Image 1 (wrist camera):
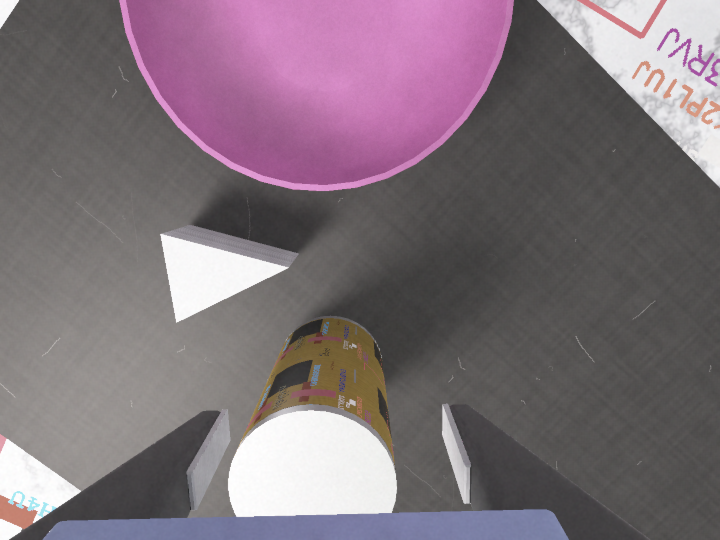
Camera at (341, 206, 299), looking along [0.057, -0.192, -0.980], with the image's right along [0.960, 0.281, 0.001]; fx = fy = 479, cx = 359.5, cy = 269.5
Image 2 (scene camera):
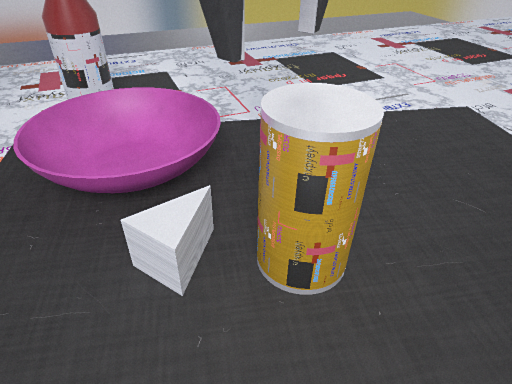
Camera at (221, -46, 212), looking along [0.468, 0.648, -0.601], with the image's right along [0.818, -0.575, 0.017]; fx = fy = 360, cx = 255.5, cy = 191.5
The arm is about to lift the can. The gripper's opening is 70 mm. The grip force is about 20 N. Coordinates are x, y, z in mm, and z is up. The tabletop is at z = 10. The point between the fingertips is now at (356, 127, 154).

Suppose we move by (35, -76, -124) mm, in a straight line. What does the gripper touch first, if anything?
The can

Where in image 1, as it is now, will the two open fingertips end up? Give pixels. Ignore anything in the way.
(310, 443) and (424, 440)
